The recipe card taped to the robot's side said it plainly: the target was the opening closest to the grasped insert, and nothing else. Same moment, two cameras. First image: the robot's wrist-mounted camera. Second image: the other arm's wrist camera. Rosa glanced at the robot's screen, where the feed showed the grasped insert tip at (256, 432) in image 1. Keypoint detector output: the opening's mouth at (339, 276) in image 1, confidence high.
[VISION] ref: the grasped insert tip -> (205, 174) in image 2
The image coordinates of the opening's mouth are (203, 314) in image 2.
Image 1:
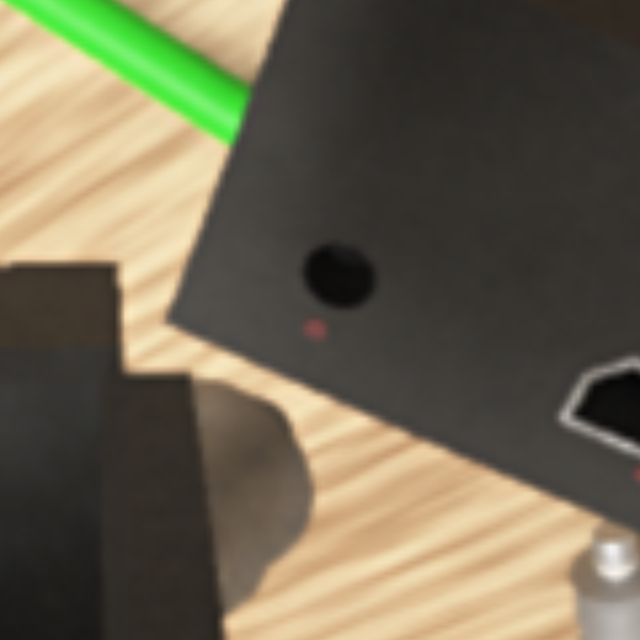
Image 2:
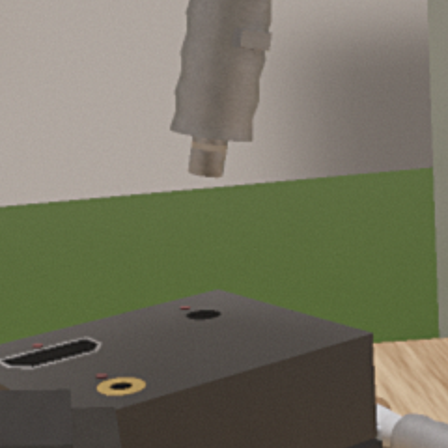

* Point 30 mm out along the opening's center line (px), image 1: (245, 474)
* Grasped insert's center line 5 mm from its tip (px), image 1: (228, 460)
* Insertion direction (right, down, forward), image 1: [0.37, -0.38, 0.85]
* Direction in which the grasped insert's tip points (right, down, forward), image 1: [0.50, -0.21, 0.84]
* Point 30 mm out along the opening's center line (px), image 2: (191, 167)
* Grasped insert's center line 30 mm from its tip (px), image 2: (228, 17)
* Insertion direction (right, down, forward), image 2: [0.10, 0.98, 0.19]
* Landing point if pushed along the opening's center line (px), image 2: (216, 317)
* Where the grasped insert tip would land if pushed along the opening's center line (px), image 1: (345, 245)
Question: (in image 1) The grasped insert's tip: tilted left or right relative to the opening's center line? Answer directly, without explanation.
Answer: Right
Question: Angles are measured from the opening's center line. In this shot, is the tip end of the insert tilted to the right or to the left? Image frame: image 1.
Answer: It's tilted to the right.
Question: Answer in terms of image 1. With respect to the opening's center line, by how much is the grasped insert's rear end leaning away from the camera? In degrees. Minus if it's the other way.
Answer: -6.4
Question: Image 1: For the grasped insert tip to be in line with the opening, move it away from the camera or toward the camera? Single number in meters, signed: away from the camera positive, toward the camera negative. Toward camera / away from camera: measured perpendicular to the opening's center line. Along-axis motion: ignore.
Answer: 0.003
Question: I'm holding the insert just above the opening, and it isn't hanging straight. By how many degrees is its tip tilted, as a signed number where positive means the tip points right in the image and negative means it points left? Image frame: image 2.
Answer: -12.6°
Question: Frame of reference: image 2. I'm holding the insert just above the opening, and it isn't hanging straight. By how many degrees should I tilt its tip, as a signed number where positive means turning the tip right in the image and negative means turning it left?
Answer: 12.6°
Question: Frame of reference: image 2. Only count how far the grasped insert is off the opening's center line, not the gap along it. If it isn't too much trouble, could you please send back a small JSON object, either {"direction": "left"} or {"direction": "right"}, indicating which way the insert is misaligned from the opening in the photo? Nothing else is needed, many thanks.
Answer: {"direction": "right"}
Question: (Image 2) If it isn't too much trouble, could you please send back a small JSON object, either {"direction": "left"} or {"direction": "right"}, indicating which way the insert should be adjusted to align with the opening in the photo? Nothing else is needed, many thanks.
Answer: {"direction": "left"}
